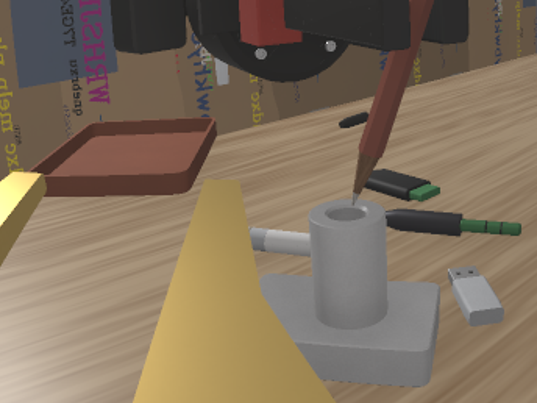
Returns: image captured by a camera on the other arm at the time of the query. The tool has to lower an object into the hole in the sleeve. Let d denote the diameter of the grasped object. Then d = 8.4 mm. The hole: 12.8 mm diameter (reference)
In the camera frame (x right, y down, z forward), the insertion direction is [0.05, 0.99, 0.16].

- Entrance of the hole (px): (346, 212)
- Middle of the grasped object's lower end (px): (352, 205)
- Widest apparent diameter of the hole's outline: 39 px
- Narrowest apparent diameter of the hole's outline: 14 px
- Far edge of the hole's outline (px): (346, 205)
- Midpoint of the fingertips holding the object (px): (426, 14)
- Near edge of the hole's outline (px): (347, 219)
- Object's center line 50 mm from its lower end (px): (399, 62)
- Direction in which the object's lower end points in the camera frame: [-0.29, 0.94, 0.19]
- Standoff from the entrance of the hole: 2 mm
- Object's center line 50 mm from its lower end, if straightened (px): (345, 55)
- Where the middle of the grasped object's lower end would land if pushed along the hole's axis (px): (352, 210)

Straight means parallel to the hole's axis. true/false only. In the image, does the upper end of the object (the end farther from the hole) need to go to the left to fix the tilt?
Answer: true

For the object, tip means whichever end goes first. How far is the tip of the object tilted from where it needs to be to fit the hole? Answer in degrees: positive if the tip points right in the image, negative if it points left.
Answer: -20°

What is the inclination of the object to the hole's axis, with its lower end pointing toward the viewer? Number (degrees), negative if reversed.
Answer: -1

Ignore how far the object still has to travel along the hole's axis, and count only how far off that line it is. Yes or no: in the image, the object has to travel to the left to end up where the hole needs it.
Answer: Yes

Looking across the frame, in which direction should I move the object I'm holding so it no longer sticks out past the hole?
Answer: To the left.

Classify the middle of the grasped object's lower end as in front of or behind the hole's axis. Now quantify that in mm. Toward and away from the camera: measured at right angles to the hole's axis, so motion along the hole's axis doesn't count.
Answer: Behind, 2 mm
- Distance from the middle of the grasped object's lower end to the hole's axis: 2 mm
